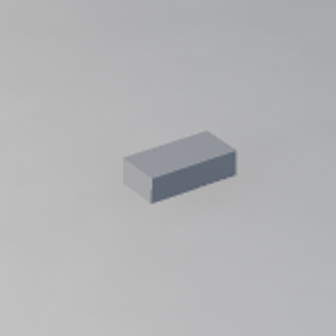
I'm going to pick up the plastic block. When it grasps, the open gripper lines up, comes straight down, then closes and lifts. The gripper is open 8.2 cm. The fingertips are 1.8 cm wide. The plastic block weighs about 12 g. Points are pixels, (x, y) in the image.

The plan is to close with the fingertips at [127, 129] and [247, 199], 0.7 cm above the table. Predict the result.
It's held firmly, and lifts cleanly.
